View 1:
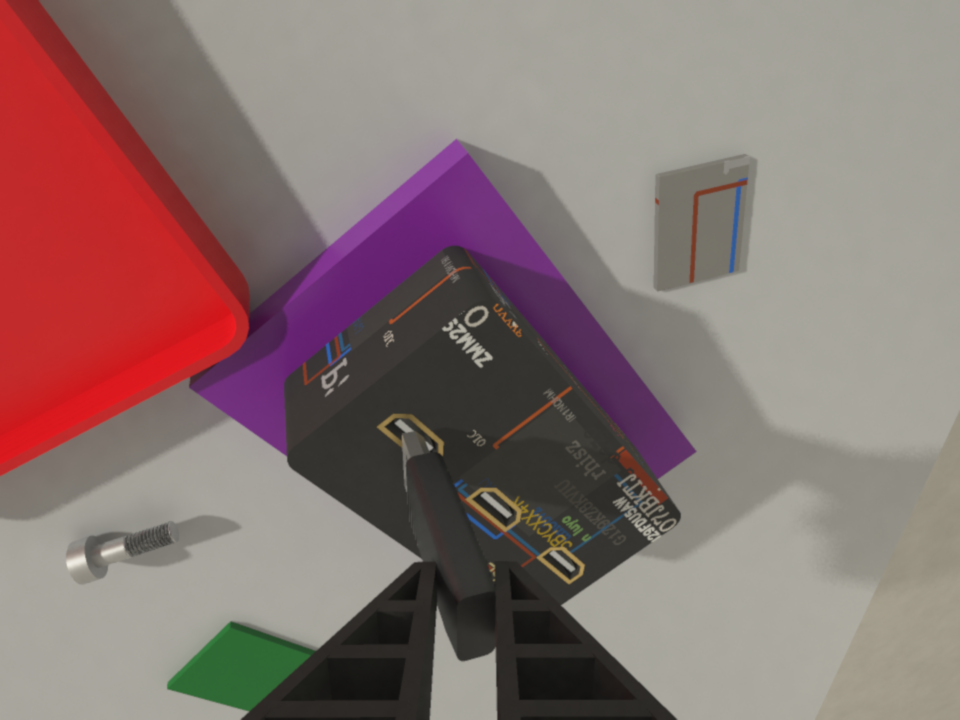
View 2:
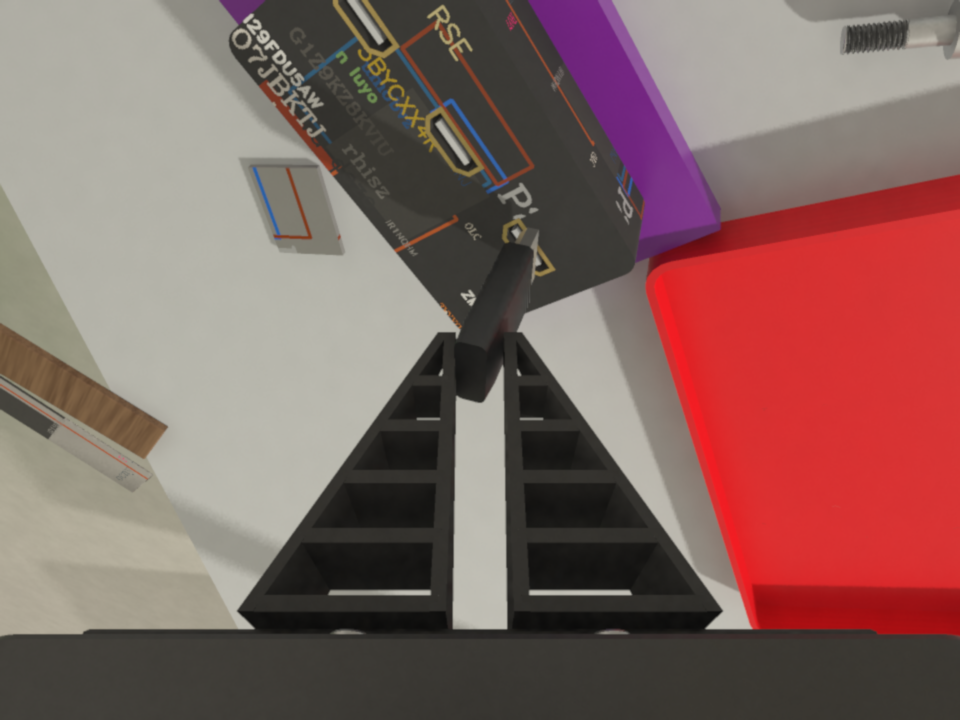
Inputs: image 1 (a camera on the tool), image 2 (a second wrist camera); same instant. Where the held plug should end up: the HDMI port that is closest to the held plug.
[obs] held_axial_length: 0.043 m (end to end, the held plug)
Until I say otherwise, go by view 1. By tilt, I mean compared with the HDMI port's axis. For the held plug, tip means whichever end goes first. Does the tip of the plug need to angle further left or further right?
Further right
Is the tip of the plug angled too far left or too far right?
Too far left
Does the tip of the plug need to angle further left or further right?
Further right
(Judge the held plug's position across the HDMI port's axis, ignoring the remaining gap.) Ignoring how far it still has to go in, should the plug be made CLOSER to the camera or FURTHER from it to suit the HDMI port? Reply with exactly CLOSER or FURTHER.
CLOSER
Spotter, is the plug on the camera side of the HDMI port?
No
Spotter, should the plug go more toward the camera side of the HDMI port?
Yes
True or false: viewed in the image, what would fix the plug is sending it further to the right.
True
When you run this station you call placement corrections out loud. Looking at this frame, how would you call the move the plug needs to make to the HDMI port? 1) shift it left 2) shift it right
2
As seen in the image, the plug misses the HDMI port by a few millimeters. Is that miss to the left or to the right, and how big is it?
To the left, 1 mm
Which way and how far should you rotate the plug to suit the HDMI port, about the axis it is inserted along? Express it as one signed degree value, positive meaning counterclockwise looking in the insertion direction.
+37.4°
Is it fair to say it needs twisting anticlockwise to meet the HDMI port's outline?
Yes
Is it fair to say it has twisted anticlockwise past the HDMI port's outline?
No
